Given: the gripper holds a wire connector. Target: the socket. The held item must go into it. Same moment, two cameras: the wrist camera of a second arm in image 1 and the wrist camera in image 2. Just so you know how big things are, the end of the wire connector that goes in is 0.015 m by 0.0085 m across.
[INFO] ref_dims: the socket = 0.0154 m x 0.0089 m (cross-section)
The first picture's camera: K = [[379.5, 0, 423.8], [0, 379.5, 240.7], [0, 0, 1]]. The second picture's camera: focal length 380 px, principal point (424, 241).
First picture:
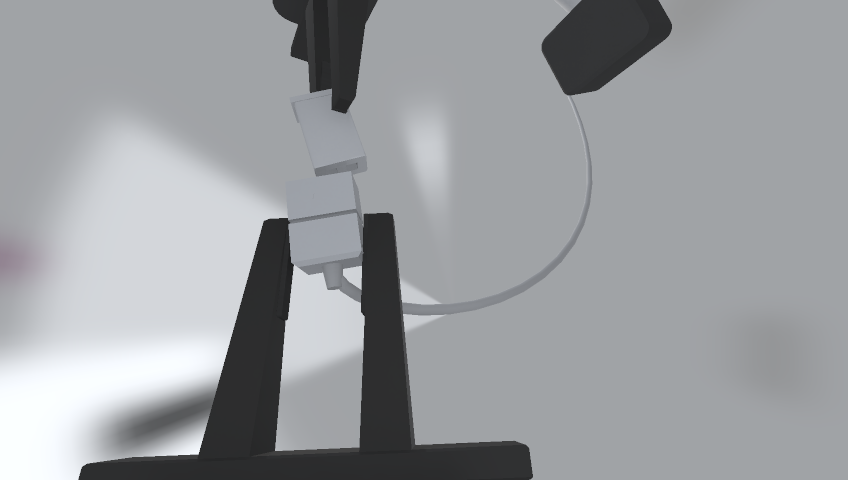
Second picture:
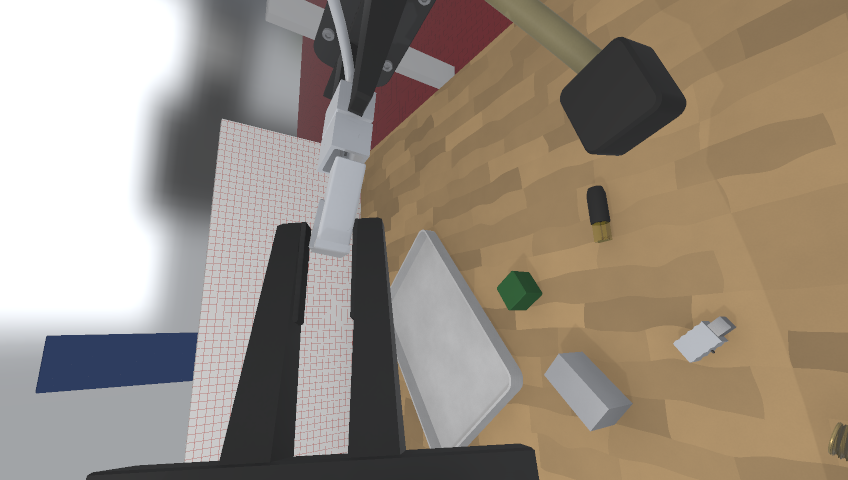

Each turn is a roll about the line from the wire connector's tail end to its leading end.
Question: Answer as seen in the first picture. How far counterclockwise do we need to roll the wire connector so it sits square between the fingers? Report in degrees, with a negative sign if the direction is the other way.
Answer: -22
